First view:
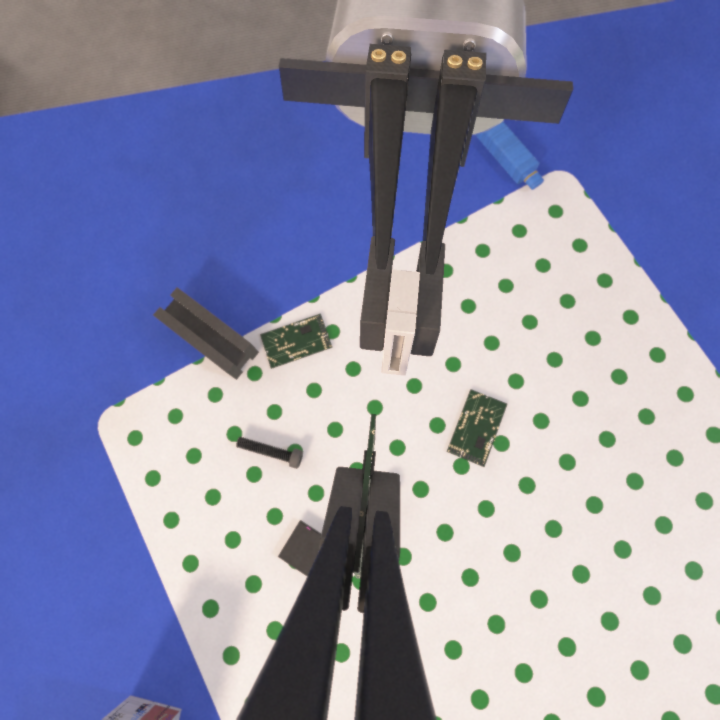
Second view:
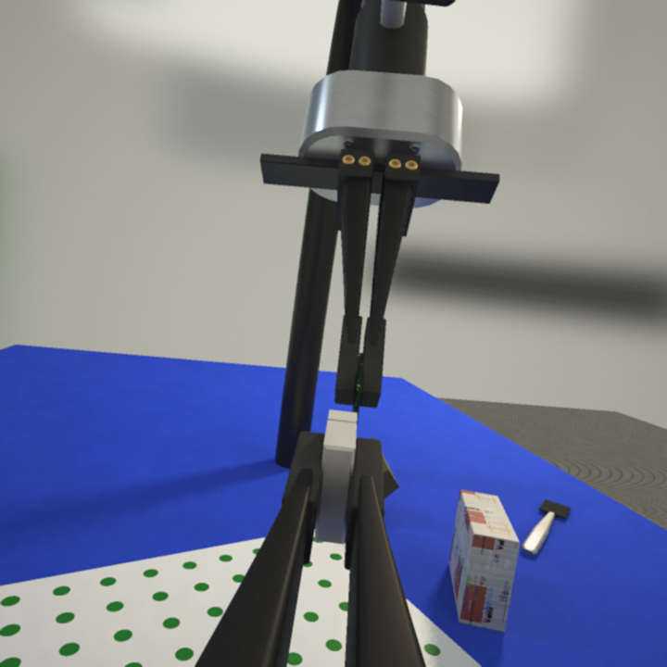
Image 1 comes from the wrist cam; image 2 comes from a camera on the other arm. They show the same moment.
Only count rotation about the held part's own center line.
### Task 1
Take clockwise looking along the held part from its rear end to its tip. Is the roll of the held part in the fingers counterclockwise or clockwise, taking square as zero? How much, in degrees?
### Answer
2 degrees counterclockwise
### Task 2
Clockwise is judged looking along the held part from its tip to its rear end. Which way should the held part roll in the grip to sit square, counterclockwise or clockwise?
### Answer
Counterclockwise
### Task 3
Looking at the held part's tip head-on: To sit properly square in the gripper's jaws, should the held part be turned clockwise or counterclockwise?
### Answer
Counterclockwise
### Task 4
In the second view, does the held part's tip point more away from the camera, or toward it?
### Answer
Toward
